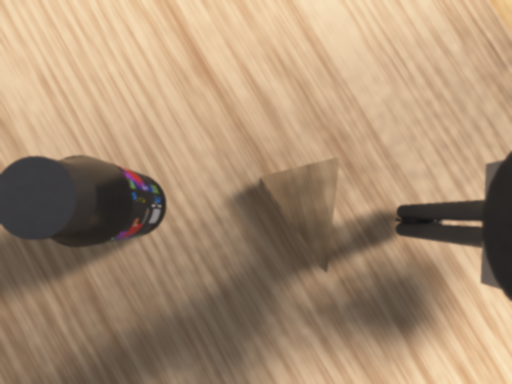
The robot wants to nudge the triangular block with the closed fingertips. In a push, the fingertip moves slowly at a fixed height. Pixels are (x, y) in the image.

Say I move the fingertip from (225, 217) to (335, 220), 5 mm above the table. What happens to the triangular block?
It slides, and turns counterclockwise by about 30° (seen from above).
